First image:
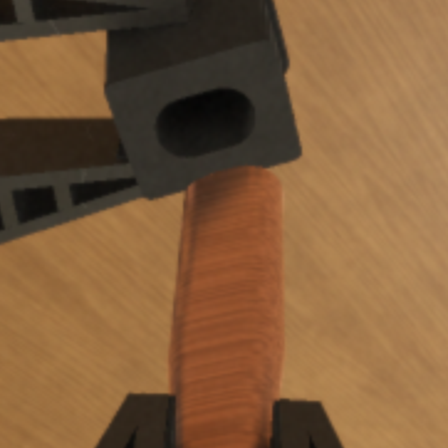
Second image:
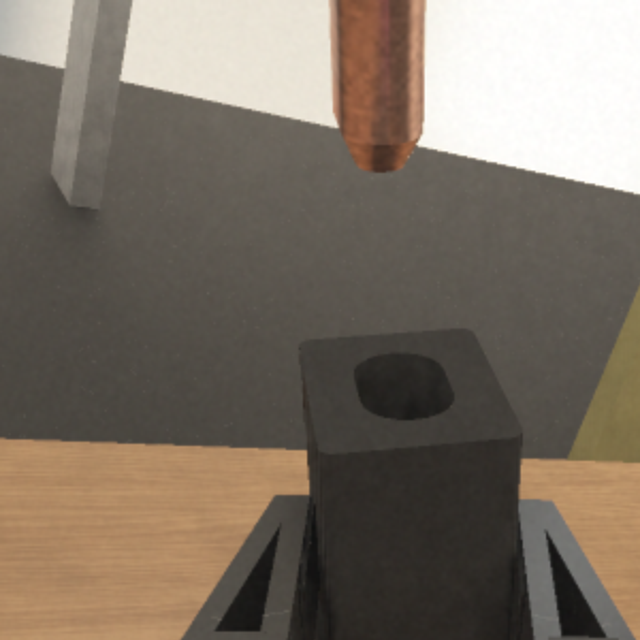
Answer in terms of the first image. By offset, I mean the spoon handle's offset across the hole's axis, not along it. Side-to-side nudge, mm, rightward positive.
-3.3 mm

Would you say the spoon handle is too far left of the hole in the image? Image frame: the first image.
No

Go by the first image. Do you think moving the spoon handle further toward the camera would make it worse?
Yes

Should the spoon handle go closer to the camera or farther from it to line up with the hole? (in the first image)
Farther

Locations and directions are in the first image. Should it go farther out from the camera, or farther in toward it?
Farther out from the camera, 2.5 mm.

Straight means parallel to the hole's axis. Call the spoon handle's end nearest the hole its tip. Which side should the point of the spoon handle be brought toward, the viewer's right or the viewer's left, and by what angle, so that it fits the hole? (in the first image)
The viewer's left, 5°

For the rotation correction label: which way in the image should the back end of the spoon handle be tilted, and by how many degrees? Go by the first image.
Right, 5°
